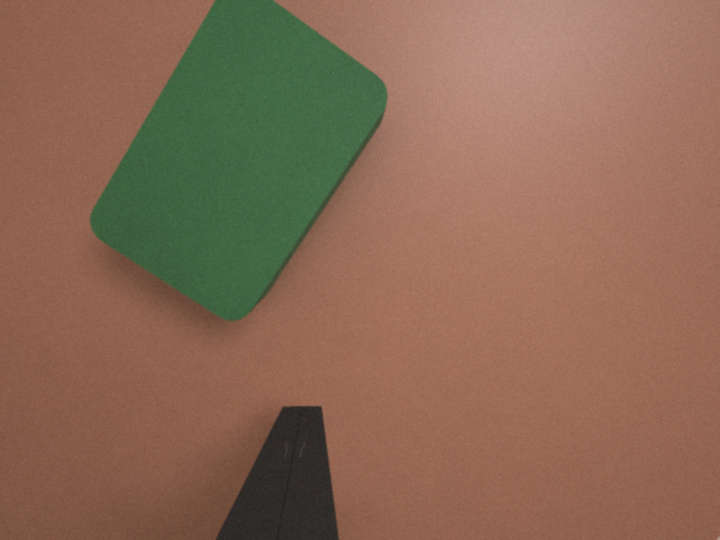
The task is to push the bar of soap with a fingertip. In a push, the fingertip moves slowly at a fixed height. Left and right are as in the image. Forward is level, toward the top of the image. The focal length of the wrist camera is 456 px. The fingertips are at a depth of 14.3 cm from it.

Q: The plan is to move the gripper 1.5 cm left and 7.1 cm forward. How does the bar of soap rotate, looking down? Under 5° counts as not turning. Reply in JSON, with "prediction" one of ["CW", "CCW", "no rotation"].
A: {"prediction": "CW"}
